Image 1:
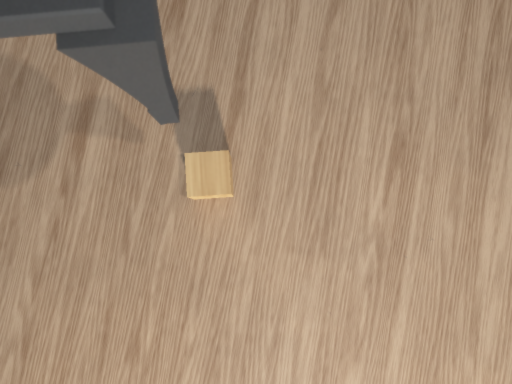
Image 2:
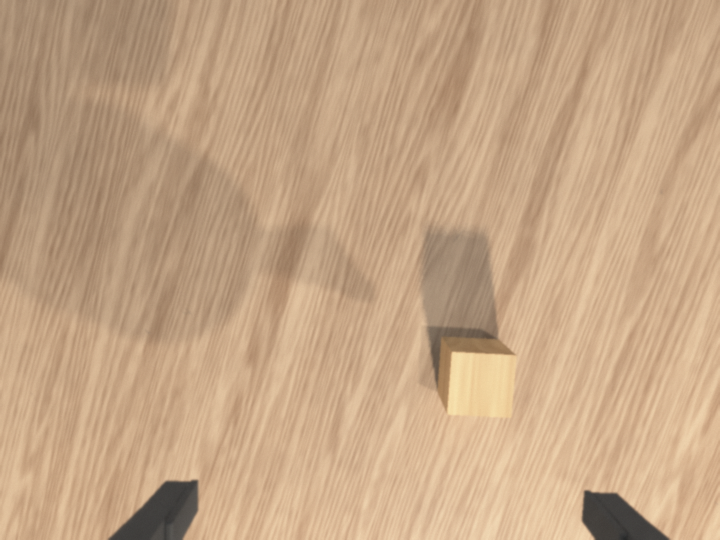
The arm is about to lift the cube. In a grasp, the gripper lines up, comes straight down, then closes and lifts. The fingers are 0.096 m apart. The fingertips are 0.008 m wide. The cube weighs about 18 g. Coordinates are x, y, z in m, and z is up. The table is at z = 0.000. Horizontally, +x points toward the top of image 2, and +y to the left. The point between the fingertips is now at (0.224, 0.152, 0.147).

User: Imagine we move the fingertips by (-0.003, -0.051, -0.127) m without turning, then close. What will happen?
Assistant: It's held firmly, and lifts cleanly.

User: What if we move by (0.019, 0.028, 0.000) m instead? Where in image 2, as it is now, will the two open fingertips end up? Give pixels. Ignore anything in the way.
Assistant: (80, 421) and (470, 432)
